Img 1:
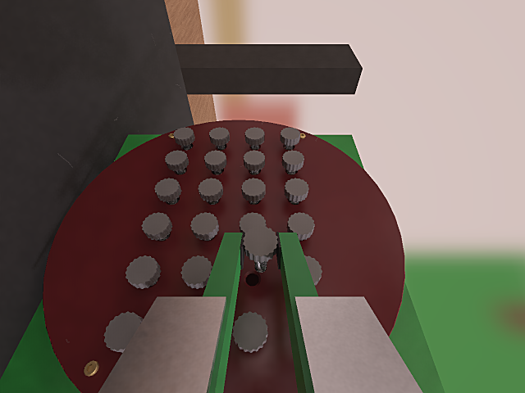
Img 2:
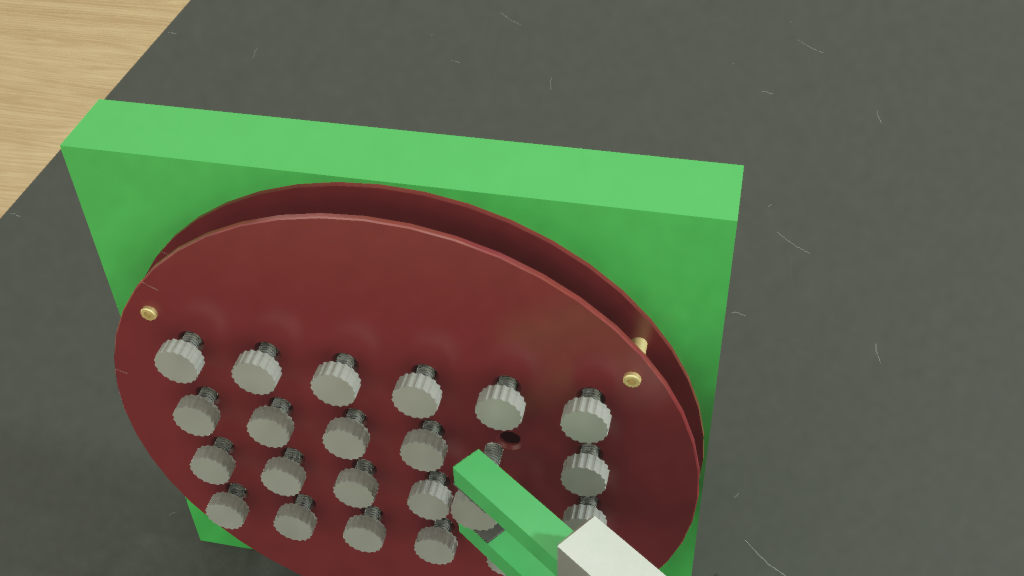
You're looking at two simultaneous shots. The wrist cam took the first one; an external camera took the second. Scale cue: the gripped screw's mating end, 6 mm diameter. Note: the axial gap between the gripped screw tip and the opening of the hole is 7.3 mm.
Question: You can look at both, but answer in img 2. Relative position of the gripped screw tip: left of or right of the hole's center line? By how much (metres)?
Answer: Left, 0.0039 m
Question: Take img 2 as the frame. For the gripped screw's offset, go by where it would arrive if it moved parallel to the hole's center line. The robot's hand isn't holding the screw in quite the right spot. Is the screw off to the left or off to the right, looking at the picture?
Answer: It's off to the left.
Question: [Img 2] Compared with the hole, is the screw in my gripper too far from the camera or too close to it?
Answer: It's too close to the camera.
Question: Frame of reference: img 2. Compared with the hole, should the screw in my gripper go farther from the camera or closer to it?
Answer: It should go farther from the camera.
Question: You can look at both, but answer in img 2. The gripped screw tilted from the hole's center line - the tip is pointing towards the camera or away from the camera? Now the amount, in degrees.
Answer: Towards, 0.5°
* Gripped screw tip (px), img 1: (260, 267)
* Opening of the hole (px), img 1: (252, 278)
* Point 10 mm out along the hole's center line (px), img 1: (251, 271)
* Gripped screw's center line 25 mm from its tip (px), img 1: (260, 241)
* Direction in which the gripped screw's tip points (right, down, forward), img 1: [0.01, 0.62, 0.78]
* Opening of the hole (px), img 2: (509, 440)
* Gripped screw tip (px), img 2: (494, 447)
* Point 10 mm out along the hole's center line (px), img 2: (502, 464)
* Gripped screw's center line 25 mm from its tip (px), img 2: (474, 512)
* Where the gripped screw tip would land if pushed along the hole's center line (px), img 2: (499, 430)
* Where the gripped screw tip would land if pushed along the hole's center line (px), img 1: (260, 273)
